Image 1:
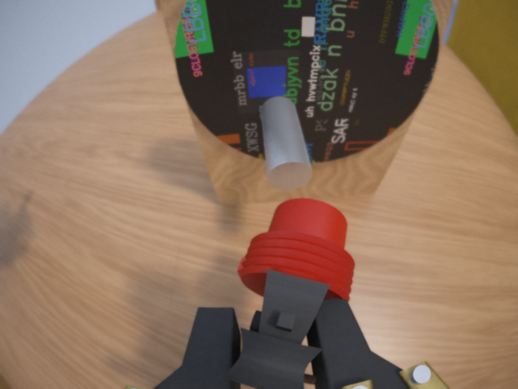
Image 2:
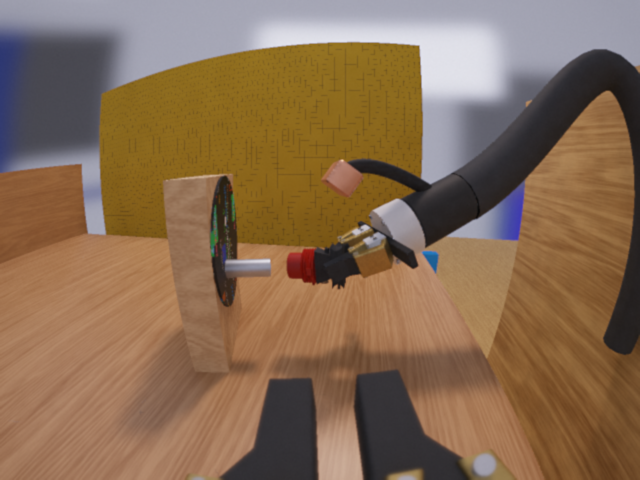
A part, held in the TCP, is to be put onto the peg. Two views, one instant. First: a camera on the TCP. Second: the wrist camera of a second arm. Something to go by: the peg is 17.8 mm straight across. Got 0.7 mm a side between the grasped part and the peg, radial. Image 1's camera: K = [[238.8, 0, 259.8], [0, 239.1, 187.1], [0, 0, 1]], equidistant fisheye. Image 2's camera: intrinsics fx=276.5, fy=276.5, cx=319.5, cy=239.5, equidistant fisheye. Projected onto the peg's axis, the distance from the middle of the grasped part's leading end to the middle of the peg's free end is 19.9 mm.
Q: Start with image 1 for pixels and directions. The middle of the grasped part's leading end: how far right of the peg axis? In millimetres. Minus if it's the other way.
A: 4.6
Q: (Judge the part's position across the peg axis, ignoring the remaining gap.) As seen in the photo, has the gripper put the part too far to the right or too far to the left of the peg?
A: It has put it too far to the right.
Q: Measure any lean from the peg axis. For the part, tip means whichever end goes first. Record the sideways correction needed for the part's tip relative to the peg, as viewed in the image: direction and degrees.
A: Left, 19.6°
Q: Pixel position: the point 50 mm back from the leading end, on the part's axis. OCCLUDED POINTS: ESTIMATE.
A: [268, 369]
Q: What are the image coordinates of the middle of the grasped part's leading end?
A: [310, 221]
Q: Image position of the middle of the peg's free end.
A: [290, 177]
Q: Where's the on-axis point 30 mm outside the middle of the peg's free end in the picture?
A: [301, 249]
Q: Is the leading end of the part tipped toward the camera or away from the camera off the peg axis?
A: away
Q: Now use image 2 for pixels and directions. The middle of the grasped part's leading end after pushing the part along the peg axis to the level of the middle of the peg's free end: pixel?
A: [270, 266]
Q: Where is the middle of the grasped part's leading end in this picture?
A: [290, 265]
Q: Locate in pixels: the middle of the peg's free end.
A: [270, 267]
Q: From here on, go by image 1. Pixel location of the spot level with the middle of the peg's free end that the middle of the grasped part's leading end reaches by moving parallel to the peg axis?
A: [301, 176]
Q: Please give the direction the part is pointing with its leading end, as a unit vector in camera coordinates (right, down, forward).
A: [0.31, -0.73, 0.61]
